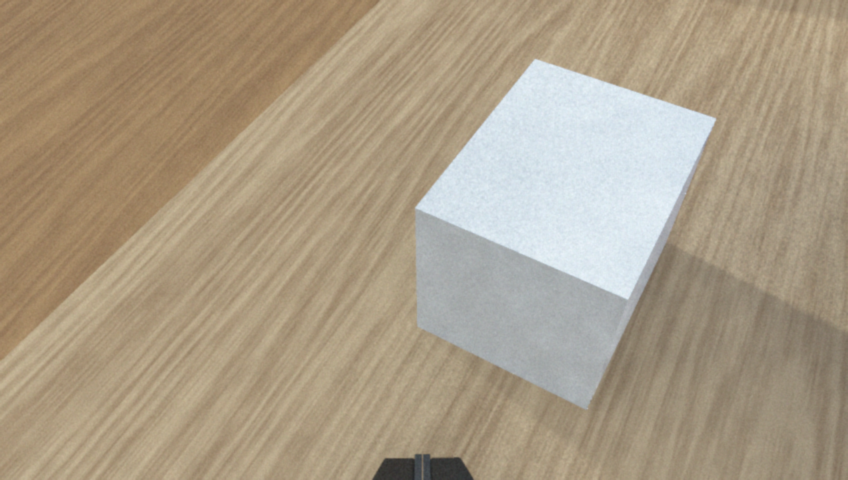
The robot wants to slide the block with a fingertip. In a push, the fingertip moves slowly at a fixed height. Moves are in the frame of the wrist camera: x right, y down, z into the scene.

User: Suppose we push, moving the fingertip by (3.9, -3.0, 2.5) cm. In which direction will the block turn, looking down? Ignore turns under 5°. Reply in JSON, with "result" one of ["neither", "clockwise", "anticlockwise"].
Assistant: {"result": "anticlockwise"}

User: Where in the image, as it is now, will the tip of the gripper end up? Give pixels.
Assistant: (595, 307)

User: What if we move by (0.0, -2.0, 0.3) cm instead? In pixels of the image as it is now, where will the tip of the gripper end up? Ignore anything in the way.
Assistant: (422, 372)
